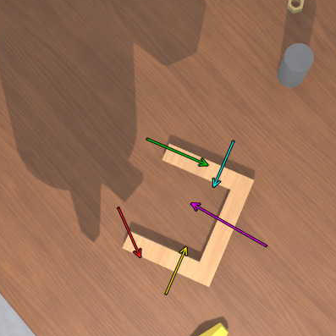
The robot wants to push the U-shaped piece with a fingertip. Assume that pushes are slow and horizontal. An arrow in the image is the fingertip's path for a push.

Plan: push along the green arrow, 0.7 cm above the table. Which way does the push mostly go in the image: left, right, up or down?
right

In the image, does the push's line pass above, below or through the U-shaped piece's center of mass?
Above it

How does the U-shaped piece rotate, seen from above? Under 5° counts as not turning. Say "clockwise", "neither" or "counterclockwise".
clockwise
